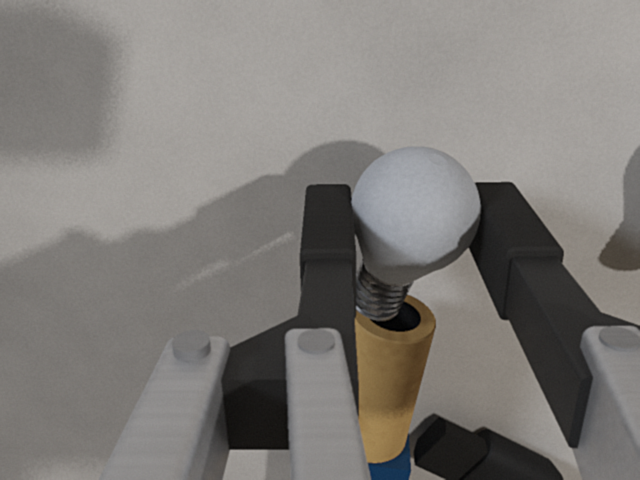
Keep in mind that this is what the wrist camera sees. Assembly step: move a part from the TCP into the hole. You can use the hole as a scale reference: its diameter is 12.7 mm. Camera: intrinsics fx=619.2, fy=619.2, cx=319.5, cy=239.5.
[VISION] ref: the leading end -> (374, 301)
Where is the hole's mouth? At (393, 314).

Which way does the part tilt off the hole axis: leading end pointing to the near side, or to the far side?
far side
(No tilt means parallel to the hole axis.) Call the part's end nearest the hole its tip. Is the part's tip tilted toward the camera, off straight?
No.
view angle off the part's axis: 46°
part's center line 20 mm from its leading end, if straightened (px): (389, 222)
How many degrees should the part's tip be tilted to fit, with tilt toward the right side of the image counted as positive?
10°
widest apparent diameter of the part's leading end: 52 px
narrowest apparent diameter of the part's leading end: 36 px
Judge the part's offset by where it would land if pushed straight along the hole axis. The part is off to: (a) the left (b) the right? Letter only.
a
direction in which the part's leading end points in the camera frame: [-0.24, 0.72, 0.65]
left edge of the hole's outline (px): (366, 308)
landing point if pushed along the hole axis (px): (370, 321)
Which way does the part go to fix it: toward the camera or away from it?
Away from the camera, 4 mm.
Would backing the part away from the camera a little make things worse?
No
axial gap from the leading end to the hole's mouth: 6 mm
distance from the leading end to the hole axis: 7 mm
